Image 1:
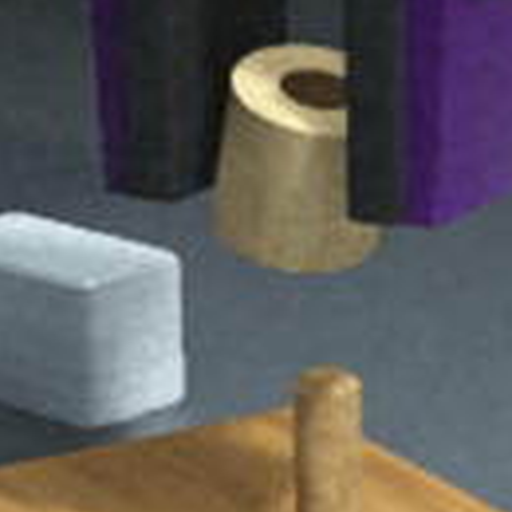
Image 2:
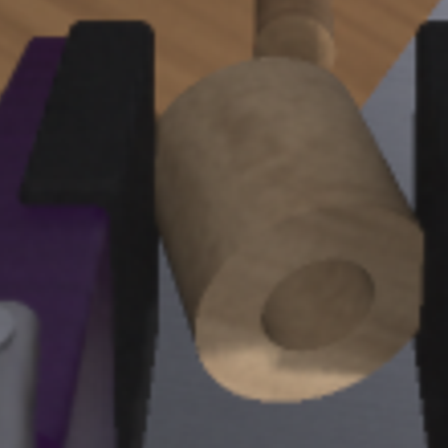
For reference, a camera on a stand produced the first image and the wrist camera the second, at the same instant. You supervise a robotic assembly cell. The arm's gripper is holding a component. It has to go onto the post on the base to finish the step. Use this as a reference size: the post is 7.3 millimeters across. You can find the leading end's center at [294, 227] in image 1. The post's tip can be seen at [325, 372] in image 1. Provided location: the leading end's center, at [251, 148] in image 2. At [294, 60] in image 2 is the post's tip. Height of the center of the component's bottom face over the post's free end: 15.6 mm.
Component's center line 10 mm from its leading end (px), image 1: [308, 146]
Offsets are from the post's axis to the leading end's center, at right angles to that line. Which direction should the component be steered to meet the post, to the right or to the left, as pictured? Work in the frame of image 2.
It should be steered to the right.
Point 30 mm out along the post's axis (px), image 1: [317, 96]
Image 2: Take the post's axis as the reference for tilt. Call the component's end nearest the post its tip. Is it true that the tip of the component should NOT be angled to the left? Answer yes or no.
yes
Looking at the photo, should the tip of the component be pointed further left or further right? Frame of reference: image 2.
It should be pointed further right.
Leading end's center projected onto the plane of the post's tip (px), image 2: [254, 55]
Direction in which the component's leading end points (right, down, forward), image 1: [-0.19, 0.81, 0.55]
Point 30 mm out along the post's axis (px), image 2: [297, 262]
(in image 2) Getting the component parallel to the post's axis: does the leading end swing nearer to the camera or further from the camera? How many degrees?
10° further
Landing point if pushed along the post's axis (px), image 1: [298, 367]
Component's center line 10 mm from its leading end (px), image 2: [289, 236]
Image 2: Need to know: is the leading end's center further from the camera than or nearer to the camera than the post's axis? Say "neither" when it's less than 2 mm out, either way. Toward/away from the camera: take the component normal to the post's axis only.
neither
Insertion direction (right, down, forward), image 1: [0.01, 0.95, 0.30]
